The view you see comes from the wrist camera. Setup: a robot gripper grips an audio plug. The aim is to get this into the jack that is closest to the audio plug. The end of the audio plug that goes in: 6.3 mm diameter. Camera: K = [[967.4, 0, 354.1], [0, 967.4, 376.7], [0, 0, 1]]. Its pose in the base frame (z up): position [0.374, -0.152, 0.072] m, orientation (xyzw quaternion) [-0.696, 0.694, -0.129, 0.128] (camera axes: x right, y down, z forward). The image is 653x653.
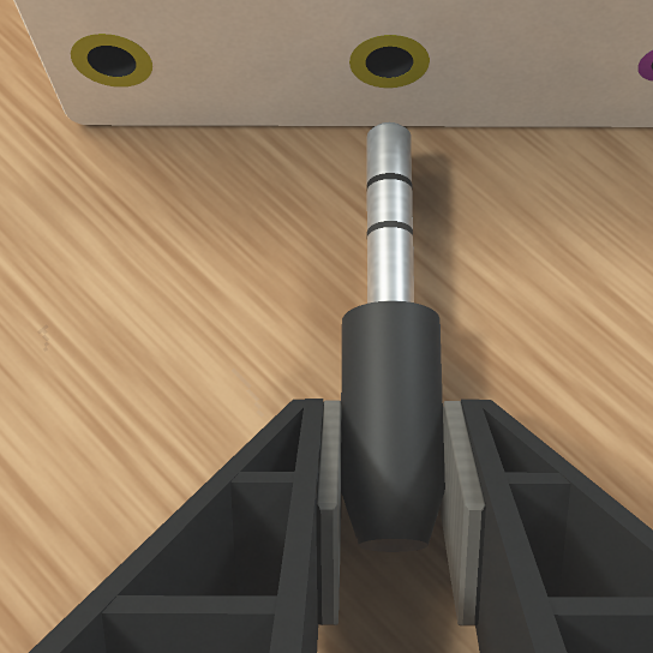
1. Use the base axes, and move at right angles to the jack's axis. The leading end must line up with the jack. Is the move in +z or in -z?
+z

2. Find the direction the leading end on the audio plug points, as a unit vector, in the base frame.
[1.00, 0.00, 0.01]

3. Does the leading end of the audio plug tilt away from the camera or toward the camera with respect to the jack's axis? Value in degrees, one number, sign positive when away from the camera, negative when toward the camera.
-0.4

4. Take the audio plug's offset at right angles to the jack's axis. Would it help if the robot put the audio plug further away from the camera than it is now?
No

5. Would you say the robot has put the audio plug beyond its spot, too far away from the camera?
Yes

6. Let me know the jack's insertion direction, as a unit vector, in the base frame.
[1.00, 0.00, 0.00]

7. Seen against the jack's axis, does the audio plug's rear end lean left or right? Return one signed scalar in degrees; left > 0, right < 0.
0.0

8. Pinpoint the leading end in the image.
(388, 131)

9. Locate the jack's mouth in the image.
(389, 62)

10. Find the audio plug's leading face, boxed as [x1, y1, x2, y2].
[373, 122, 404, 140]

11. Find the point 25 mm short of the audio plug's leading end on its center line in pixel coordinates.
(390, 287)

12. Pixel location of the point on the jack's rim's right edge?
(413, 61)

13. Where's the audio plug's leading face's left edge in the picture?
(373, 131)

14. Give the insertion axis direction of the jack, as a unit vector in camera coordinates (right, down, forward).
[0.00, -0.93, 0.36]

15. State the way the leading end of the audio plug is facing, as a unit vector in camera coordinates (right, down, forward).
[0.00, -0.94, 0.35]

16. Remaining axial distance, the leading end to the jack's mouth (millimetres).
7.0 mm

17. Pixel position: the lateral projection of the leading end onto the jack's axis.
(389, 103)

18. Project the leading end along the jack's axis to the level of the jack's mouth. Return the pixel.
(388, 91)
